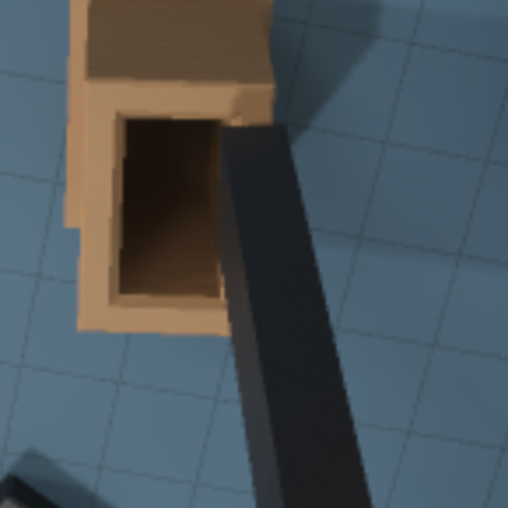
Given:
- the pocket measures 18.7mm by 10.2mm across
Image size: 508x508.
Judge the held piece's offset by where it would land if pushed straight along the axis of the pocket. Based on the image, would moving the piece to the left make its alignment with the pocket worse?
No

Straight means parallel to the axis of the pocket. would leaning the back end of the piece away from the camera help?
no

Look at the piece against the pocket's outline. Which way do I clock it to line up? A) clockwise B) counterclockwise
A

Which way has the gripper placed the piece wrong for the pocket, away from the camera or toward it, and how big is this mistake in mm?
Toward the camera, 1.8 mm.
